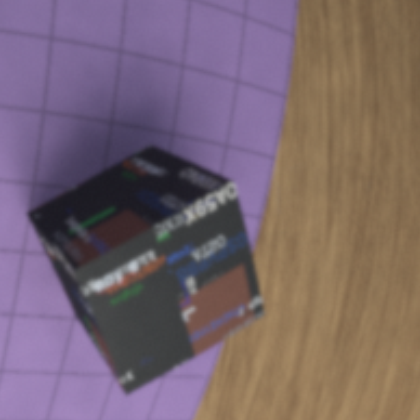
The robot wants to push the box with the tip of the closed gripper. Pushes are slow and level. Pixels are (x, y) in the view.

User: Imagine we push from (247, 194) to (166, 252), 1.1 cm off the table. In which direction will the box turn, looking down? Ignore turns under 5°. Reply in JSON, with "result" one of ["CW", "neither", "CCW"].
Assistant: {"result": "CW"}
